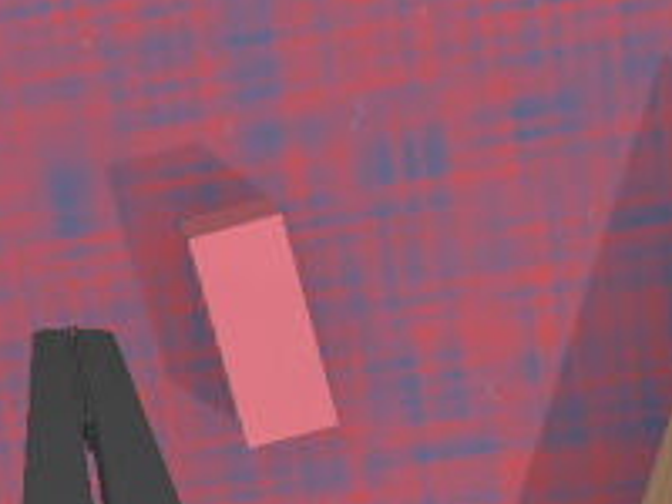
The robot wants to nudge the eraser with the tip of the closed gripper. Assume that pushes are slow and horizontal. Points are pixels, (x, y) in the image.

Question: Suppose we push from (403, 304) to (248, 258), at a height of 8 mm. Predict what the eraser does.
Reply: It slides, and turns counterclockwise by about 25° (seen from above).
